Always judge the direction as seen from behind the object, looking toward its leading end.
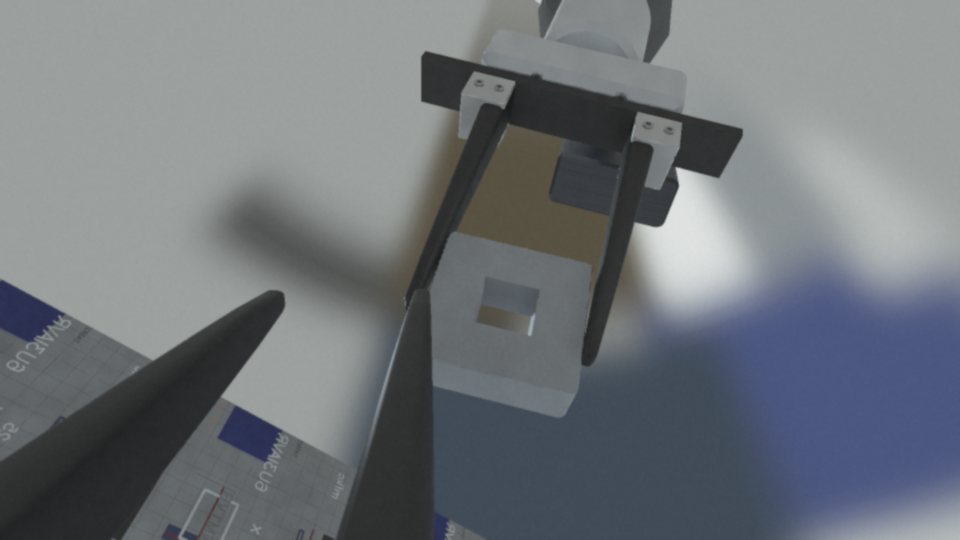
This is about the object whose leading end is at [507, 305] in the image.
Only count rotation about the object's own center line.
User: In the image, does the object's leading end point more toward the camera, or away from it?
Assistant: toward
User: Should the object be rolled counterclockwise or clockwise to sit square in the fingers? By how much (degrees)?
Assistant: counterclockwise, 4°
